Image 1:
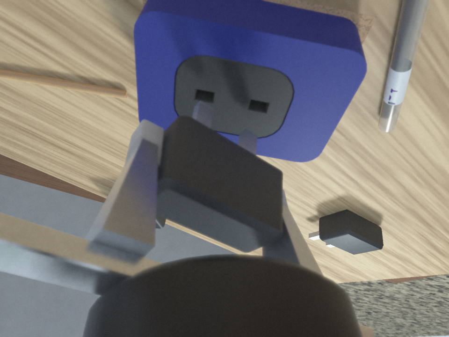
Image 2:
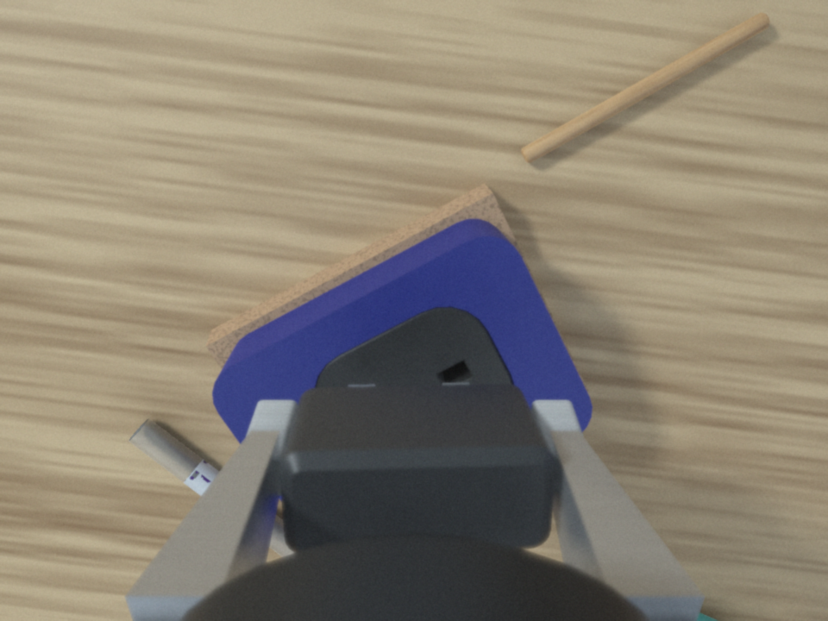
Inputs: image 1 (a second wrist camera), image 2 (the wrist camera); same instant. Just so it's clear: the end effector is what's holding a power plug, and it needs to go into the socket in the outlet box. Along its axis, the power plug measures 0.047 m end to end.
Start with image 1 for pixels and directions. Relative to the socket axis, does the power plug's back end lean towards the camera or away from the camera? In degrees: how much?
away, 1.2°
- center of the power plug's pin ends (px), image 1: [227, 120]
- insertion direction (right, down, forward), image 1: [0.10, -0.77, 0.63]
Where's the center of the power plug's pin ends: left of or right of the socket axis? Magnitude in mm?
left, 0.6 mm
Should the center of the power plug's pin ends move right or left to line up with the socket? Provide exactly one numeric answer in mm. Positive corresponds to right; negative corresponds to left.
+0.6
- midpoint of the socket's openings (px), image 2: [415, 395]
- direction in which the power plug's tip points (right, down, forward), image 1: [0.11, -0.78, 0.61]
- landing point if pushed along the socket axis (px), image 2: [407, 379]
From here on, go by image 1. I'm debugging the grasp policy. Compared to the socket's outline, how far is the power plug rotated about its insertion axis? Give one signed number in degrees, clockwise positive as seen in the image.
27.9°
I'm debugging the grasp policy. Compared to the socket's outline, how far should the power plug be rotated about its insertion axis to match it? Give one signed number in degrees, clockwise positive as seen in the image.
-27.9°
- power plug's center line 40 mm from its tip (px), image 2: [417, 486]
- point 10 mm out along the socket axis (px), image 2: [418, 414]
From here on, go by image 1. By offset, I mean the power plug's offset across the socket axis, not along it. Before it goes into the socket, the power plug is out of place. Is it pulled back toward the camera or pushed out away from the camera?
Pushed out
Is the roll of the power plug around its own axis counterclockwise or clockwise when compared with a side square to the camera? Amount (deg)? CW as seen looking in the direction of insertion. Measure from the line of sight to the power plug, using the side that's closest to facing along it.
clockwise, 30.8°
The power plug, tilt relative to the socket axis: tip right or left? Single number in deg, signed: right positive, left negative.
+0.1
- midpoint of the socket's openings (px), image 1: [231, 101]
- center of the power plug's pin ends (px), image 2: [408, 390]
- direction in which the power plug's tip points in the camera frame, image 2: [-0.05, -0.30, 0.95]
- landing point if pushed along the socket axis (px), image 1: [228, 110]
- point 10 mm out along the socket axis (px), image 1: [229, 118]
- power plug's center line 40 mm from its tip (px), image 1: [214, 206]
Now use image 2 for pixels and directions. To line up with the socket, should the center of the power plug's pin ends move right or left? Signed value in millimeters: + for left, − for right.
-1.5
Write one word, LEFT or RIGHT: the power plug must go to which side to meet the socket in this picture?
RIGHT
